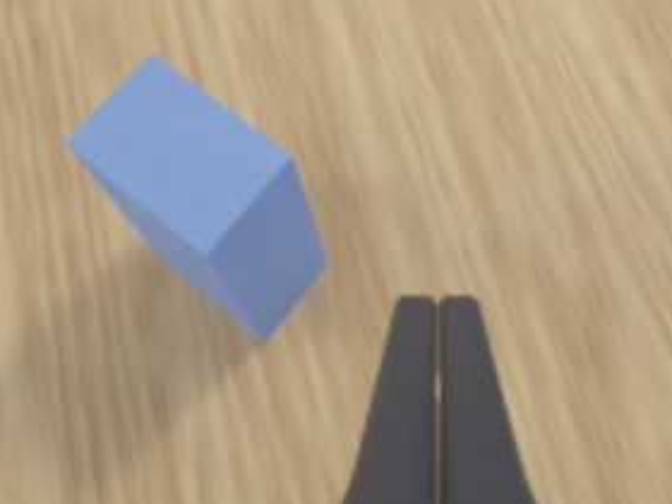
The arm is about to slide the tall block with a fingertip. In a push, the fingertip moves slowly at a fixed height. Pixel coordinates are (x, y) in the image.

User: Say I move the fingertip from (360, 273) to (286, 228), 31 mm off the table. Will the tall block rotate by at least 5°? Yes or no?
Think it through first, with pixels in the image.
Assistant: In the image, it goes mostly left.
The center of mass is at (213, 210). Projected to the push's height, it's at (222, 226).
The push's line passes above the center of mass.
Pushing left, above the center of mass, turns it counterclockwise.
Answer: Yes
